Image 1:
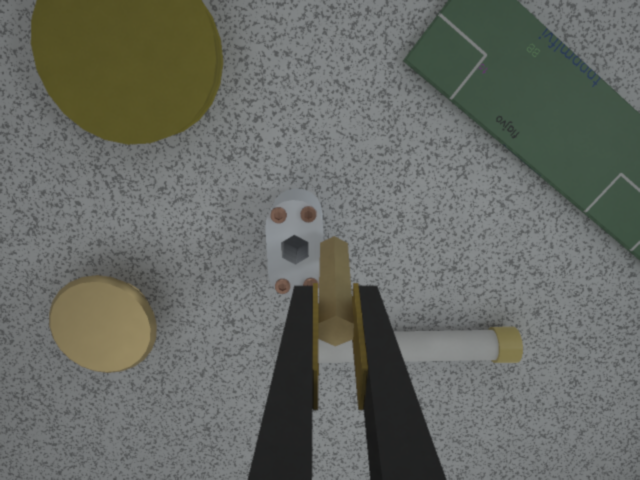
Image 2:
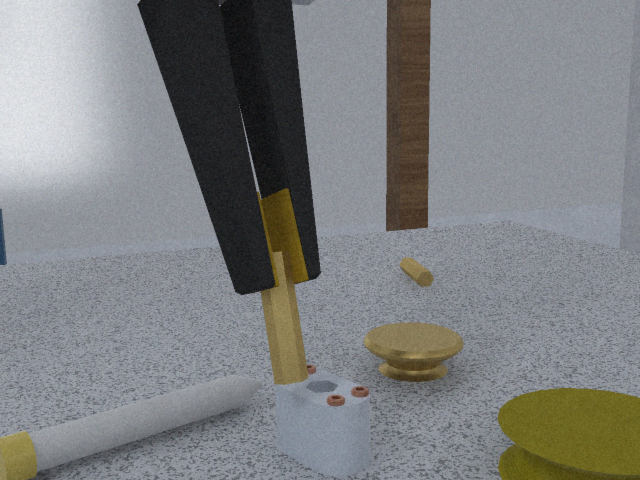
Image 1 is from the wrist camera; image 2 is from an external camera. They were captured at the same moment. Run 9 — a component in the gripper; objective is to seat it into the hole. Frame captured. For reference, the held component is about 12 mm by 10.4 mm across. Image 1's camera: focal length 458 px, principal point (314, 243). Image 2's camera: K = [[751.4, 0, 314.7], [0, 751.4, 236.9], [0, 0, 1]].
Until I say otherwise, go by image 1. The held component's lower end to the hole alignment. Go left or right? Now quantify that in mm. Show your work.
Leading end at (333, 249), hole at (294, 249)
Gap along the axis ≈ 6.5 mm
Pushed straight in, it lands at (333, 244)
Its miss has a component of 38.3 px right
Scale that way ≈ 2.56 px/mm
Offset = 38.3 / 2.56 = 15.0 mm
So: Left, 15.0 mm
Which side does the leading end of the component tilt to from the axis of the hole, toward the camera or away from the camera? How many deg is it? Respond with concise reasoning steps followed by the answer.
If it were straight, the component would be seen about 18° from end-on
It's seen about 32° from end-on
Its rear end leans 32 - 18 = 14° away from the camera, so its leading end points toward the camera
So: Toward, 14°
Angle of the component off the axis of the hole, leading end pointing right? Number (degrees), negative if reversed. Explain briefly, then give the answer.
Leading end at (333, 249)
30 mm back along its center line: (335, 299)
If it were straight, that would be at (337, 278)
The difference has a component of 2.0 px left
At about 3.16 px/mm, that's 2.0 / 3.16 = 0.6 mm
Its rear end leans asin(0.6 / 30) = 1° that way, so its leading end points right
So: 1
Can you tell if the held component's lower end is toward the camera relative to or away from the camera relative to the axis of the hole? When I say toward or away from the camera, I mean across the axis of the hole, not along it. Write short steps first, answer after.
Image 1: leading end at (333, 249), hole at (294, 249)
Image 2: leading end at (291, 381), hole at (322, 386)
Let g be the gap along the axis, d the offset away from image 1's camera, and s the offset to the right in image 1
s ≈ 15.0 mm
In image 1 it looks -2.1 mm out along the axis: 0.3 g + 0.94 d - 0.13 s = -2.1
In image 2 it looks 1.9 mm out along the axis: 0.93 g + 0.3 d - 0.23 s = 1.9
Solving: g = 6.5 mm, d = -2.2 mm
So: Toward
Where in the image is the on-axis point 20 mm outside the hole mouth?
(292, 267)
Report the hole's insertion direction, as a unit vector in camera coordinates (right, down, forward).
[0.00, -0.29, 0.96]
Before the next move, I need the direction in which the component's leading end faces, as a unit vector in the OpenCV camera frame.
[0.02, -0.52, 0.85]
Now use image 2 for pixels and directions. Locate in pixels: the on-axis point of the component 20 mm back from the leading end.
(282, 323)
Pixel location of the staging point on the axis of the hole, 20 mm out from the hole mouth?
(321, 333)
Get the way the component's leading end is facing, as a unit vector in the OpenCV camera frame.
[0.15, 0.99, -0.03]
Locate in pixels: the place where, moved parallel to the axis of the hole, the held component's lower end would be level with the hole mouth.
(292, 398)
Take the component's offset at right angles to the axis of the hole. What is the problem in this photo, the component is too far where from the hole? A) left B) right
A
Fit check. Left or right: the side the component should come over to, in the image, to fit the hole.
Right
